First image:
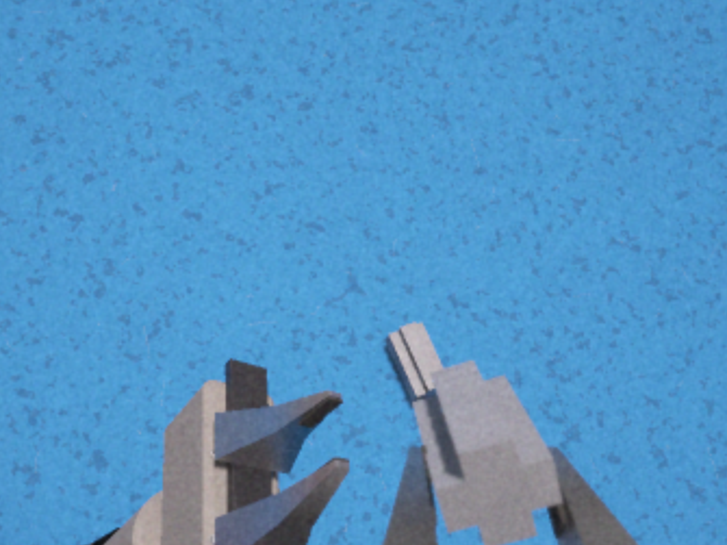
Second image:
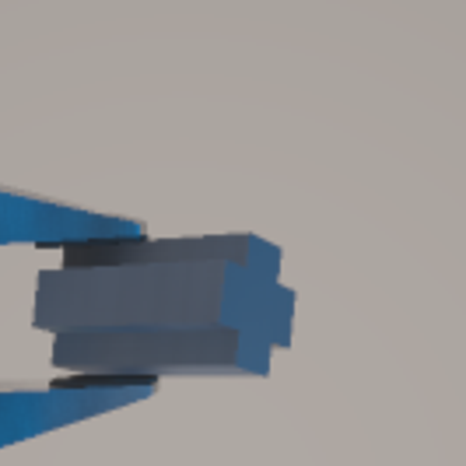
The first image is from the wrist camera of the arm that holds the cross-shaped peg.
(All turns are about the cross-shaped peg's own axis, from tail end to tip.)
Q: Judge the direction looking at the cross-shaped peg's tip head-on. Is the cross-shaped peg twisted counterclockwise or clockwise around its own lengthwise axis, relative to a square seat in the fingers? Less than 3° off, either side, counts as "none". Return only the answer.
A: clockwise
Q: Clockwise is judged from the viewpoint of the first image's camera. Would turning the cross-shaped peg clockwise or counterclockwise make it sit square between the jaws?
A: clockwise
